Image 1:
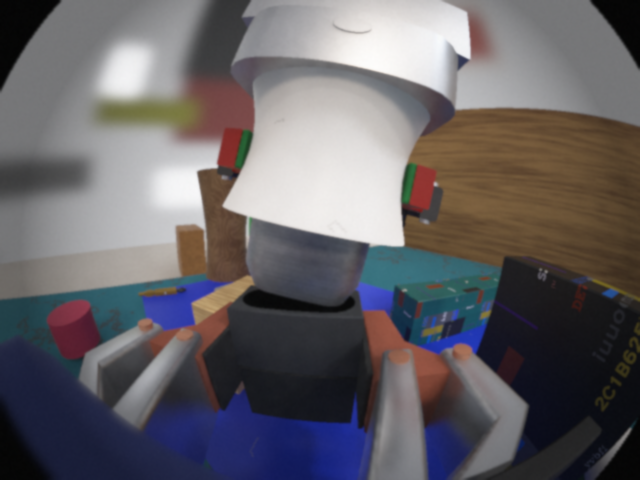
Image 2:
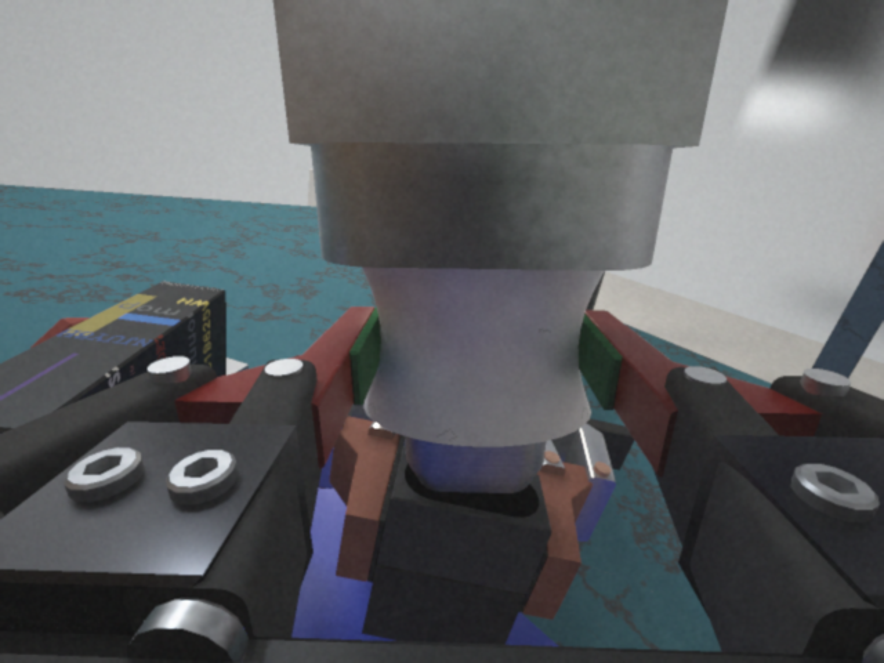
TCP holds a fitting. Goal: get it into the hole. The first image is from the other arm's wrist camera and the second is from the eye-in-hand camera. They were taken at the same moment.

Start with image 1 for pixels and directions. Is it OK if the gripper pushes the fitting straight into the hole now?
No. Swing the fitting's rear end 12° left and 3° to the far side, pivoting on its tip. Then slide it straight in.
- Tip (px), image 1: (298, 290)
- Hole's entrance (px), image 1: (297, 299)
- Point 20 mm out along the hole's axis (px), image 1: (295, 227)
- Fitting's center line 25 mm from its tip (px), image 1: (317, 199)
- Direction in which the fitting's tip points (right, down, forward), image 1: [-0.22, 0.96, 0.20]
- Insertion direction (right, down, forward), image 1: [-0.01, 0.98, 0.18]
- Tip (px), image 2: (473, 475)
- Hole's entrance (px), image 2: (472, 484)
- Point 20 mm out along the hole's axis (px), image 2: (493, 413)
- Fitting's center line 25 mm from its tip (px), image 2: (477, 379)
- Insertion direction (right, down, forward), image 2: [-0.21, 0.91, 0.36]
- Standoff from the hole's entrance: 2.8 mm
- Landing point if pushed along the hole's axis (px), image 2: (470, 484)
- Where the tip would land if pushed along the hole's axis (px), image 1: (298, 299)
